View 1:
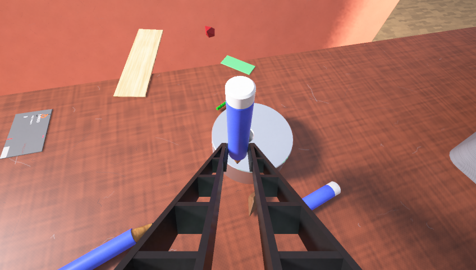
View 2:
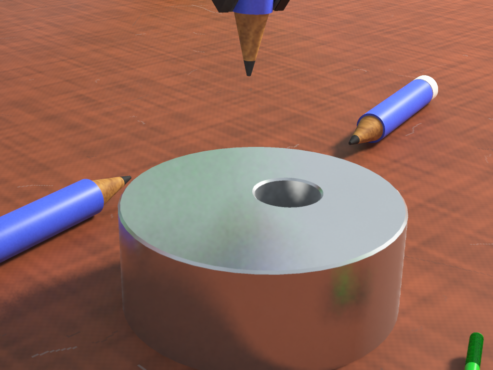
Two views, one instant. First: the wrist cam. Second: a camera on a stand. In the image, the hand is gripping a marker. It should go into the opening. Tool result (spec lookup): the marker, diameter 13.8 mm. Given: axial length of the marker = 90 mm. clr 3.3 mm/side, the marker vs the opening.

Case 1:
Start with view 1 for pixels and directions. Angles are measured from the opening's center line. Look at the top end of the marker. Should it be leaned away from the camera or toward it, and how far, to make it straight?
Away from the camera, 2 degrees
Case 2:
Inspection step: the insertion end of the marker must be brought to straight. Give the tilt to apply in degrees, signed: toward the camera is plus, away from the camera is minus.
2°
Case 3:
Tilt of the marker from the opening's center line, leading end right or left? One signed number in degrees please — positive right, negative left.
2
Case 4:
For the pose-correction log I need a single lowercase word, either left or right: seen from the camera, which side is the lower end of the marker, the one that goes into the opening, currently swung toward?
right
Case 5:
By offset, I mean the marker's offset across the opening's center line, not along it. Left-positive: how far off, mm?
2 mm
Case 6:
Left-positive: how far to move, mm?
-2 mm
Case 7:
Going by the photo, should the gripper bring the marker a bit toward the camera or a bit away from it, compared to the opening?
A bit away from the camera, 43 mm.
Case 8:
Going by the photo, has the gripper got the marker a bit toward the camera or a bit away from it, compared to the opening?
A bit toward the camera, 43 mm.
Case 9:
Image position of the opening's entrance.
[243, 134]
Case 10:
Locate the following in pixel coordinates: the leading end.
[237, 163]
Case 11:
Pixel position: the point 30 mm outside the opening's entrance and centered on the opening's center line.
[246, 117]
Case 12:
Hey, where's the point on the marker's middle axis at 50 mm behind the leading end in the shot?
[238, 132]
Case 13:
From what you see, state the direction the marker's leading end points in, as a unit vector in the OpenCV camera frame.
[-0.02, 0.50, 0.87]
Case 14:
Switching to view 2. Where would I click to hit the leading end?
[248, 75]
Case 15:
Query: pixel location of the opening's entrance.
[287, 192]
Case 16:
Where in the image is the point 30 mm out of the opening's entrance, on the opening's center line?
[291, 98]
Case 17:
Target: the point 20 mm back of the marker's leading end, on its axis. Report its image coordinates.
[251, 16]
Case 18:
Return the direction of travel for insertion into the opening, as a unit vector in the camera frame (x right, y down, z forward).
[-0.02, 0.91, 0.41]
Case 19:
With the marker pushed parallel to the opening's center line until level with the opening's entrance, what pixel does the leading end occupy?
[247, 141]
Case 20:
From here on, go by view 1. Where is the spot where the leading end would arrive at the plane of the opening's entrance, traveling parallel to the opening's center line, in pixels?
[235, 173]
